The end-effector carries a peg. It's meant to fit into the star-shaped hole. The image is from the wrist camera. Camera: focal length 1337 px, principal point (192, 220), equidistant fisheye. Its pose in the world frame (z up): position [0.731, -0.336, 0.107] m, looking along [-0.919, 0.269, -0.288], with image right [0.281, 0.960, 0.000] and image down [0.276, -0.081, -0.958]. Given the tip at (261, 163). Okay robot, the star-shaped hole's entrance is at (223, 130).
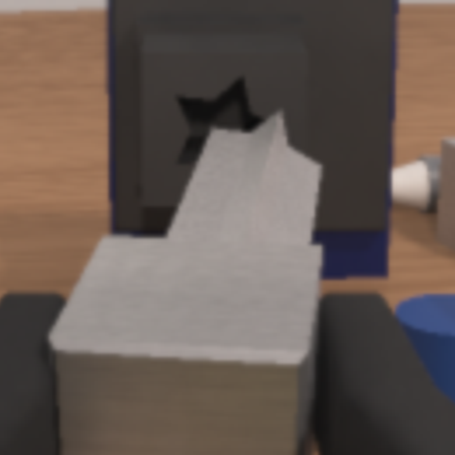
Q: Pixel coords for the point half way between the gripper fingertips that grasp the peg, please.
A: (192, 366)

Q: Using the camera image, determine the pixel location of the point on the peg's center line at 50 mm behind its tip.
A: (231, 269)

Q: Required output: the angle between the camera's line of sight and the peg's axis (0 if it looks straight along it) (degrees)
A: 19°

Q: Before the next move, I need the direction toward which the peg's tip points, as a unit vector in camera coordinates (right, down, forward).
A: [0.13, -0.35, 0.93]

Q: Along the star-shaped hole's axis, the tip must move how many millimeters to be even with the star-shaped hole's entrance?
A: Hard to tell from nearly end-on: about 8 to 36 mm. A side view would settle it.

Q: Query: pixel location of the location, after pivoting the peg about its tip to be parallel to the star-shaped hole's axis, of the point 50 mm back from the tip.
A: (277, 248)

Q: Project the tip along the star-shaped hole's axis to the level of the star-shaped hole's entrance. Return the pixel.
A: (255, 135)

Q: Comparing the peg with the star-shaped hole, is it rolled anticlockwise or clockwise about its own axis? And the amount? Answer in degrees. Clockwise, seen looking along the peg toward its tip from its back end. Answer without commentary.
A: 0°

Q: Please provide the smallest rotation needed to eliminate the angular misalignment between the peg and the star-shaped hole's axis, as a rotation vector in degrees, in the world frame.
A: [-1, -4, 8]

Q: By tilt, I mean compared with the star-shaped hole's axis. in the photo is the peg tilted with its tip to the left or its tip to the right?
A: right

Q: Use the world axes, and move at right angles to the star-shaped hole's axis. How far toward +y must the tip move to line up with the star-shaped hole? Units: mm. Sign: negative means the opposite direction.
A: -6

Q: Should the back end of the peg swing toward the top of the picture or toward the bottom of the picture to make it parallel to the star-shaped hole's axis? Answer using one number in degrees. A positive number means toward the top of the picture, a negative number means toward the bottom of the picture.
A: 4

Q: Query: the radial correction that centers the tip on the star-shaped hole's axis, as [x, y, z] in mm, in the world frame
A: [-1.8, -6.0, 0.9]
